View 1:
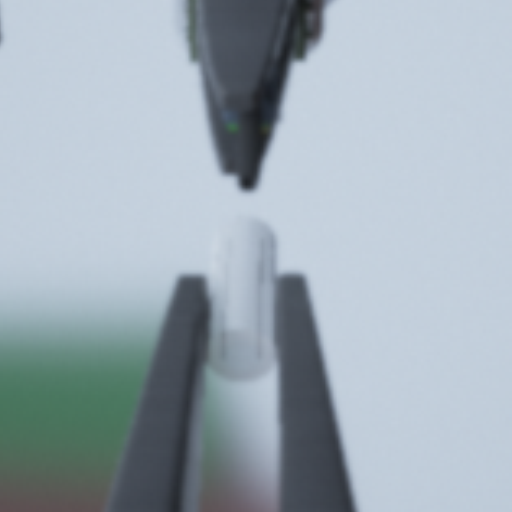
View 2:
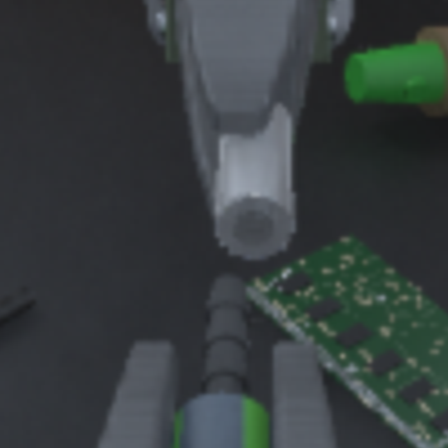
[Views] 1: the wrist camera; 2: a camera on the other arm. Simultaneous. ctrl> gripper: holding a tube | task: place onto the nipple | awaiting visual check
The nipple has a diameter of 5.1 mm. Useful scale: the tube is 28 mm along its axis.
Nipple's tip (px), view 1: (247, 183)
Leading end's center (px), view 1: (245, 241)
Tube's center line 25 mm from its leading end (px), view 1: (241, 341)
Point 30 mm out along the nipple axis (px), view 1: (244, 289)
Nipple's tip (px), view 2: (229, 289)
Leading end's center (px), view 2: (253, 228)
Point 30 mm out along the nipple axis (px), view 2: (234, 166)
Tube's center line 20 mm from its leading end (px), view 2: (255, 152)
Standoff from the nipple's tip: 13 mm
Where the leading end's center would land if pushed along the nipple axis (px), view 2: (252, 287)
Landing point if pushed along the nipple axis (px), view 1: (246, 197)

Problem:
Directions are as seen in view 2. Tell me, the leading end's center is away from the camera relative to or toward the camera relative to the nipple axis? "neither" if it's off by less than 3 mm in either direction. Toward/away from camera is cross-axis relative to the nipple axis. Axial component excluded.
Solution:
neither

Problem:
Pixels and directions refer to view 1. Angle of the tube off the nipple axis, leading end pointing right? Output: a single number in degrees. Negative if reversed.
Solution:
0
